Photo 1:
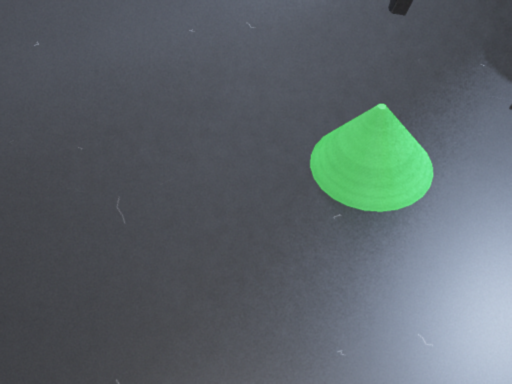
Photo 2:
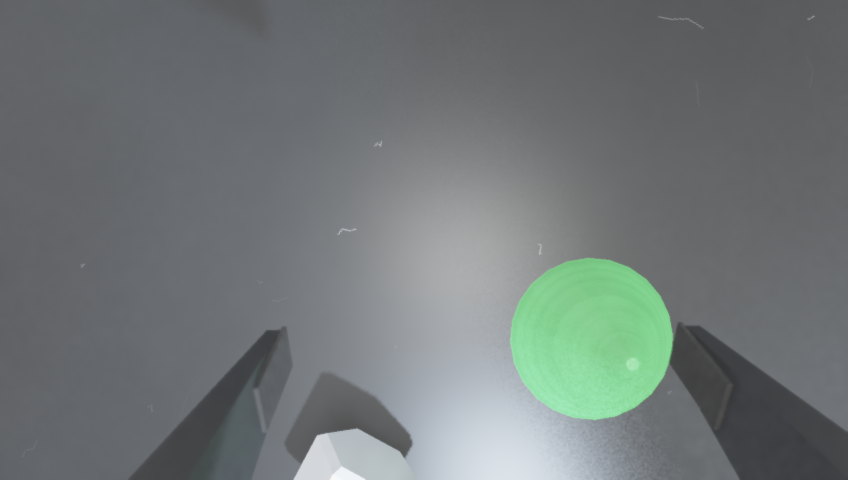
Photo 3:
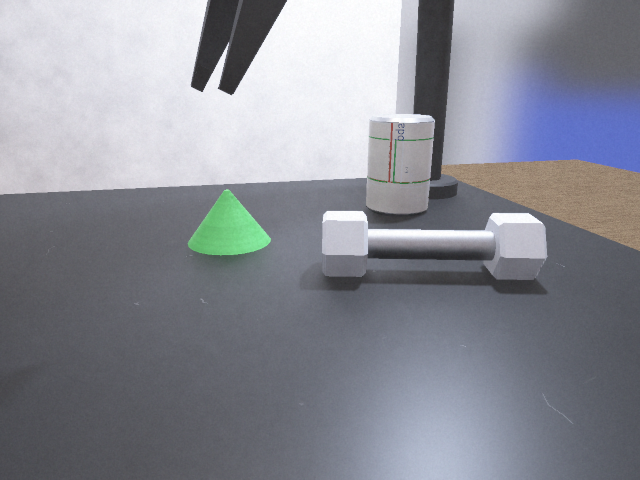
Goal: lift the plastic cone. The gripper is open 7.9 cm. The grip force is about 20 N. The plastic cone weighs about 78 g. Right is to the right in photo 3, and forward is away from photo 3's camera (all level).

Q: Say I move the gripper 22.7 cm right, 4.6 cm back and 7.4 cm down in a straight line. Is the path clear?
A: Yes.
